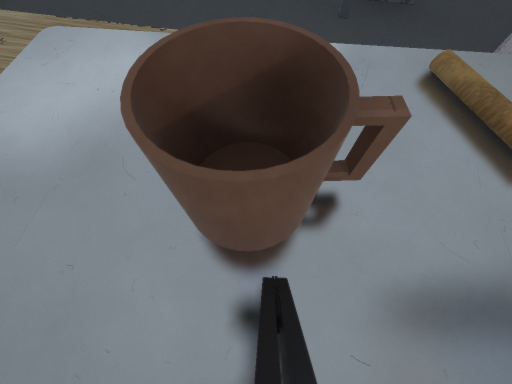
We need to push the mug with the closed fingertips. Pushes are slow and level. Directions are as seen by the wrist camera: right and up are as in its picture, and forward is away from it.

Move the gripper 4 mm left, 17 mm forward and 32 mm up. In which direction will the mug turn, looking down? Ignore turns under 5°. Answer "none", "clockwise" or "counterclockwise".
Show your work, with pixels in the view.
The push goes from (274, 284) to (265, 220).
In the view, it goes mostly up.
The center of mass is at (256, 159). Projected to the push's height, it's at (256, 182).
The push's line passes through the center of mass.
Pushing up, through the center of mass, slides it with almost no turn.
Answer: none

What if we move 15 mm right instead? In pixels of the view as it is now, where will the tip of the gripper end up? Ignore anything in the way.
(301, 284)
